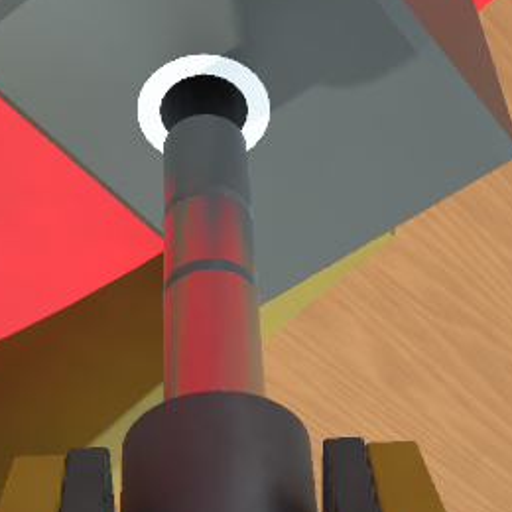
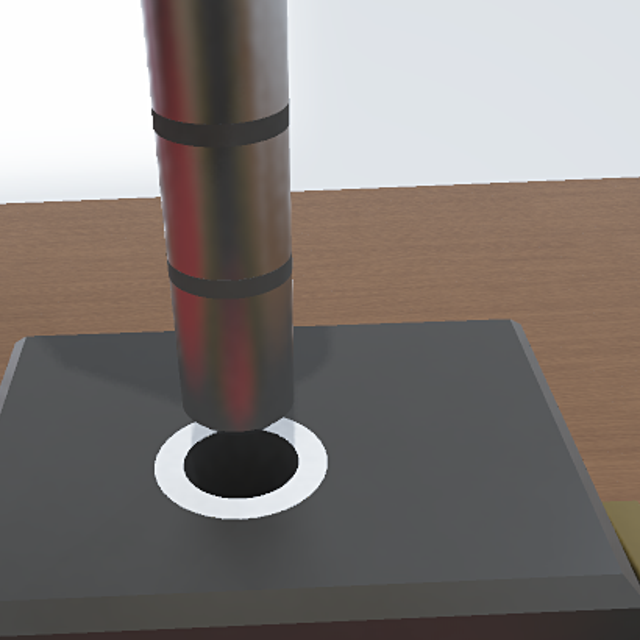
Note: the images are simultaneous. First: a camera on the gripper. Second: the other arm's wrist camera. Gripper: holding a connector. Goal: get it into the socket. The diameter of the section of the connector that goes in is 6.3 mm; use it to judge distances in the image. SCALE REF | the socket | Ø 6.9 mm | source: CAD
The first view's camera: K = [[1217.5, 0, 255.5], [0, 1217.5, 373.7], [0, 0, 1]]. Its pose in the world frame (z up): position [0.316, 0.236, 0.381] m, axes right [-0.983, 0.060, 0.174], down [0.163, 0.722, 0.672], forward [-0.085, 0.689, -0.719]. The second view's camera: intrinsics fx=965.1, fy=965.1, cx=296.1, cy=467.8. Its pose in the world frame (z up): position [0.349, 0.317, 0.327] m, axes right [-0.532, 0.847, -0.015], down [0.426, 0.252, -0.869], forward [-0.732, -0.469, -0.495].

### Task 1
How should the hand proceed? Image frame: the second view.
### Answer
It's lined up and straight, so push it straight in.
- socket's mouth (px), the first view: [203, 111]
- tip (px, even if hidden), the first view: [205, 141]
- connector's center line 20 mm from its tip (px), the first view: [212, 331]
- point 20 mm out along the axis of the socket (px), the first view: [210, 290]
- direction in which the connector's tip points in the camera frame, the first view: [-0.05, -0.74, 0.67]
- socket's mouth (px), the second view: [241, 462]
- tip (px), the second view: [239, 412]
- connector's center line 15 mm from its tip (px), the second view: [223, 154]
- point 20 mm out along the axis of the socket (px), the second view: [220, 125]
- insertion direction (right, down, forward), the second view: [0.01, 0.78, 0.62]
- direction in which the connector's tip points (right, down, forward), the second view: [0.01, 0.78, 0.62]
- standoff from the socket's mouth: 3.7 mm
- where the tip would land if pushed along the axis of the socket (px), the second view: [242, 462]
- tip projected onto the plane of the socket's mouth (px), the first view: [203, 112]
